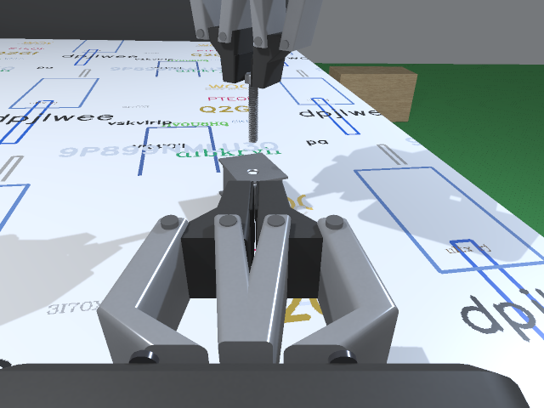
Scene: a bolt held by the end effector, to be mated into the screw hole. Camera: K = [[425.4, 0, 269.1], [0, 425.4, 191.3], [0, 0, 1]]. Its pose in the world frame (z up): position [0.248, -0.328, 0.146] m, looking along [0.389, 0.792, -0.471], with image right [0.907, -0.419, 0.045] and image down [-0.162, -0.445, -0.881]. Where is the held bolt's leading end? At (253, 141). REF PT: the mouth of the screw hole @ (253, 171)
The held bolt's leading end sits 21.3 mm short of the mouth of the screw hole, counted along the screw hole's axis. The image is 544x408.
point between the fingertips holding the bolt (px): (252, 81)
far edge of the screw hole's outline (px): (253, 169)
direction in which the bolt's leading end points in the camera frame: [-0.02, 0.89, 0.46]
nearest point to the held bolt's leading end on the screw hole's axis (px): (254, 140)
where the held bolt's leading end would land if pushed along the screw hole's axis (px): (252, 172)
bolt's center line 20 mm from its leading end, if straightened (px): (253, 110)

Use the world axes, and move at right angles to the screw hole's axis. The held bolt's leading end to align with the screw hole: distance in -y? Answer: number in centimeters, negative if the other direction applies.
-0.1

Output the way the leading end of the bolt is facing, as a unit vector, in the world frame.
[0.01, -0.02, -1.00]

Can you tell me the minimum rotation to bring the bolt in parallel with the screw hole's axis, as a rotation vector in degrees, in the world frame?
[1, 1, 0]
